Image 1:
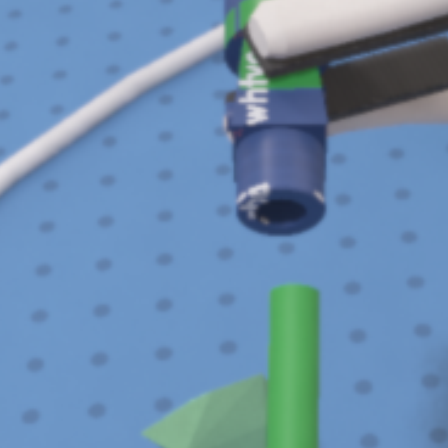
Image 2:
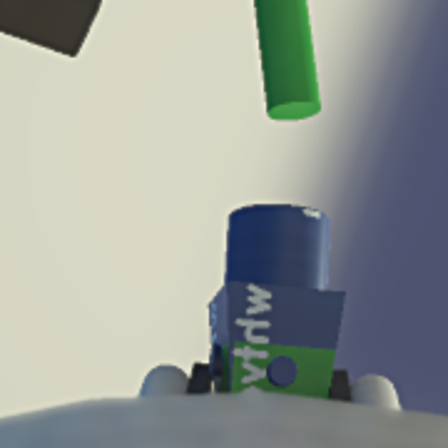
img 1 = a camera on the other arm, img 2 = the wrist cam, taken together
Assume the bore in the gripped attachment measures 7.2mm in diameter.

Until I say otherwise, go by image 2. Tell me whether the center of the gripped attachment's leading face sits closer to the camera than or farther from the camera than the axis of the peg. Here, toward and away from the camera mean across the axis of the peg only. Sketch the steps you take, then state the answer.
Image 2: leading end at x=279, y=217, peg at x=294, y=111
Image 1: leading end at x=280, y=213, peg at x=295, y=293
Let g be the gap along the axis, d the offset away from image 2's camera, and s the offset to the right in image 2
s ≈ -3.4 mm
In image 2 it looks 12.3 mm out along the axis: 0.94 g + 0.34 d = 12.3
In image 1 it looks -2.1 mm across the axis (right is positive): -0.97 d + 0.24 s = -2.1
Solving: g = 12.6 mm, d = 1.3 mm
So: Farther

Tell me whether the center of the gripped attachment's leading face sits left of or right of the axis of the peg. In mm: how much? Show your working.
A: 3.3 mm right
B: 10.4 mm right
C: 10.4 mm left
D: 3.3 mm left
Leading end at x=279, y=217, peg at x=294, y=111
Gap along the axis ≈ 12.6 mm
Pushed straight on, it lands at x=267, y=118
Its miss has a component of 27.5 px left
Scale that way ≈ 8.21 px/mm
Offset = 27.5 / 8.21 = 3.3 mm
So: D

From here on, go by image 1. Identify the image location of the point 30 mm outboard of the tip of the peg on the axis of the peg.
x=298, y=90

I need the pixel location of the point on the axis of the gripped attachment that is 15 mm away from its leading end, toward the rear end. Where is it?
x=279, y=124

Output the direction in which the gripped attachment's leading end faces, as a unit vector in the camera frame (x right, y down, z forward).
[0.01, 0.85, -0.53]

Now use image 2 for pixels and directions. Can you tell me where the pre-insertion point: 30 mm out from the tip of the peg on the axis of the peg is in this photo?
x=324, y=354

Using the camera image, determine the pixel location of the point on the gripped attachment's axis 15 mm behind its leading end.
x=273, y=341

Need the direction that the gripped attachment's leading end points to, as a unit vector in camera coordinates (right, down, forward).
[0.05, -0.95, 0.31]

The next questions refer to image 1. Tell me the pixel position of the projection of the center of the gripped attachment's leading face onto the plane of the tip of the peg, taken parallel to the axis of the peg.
x=279, y=300
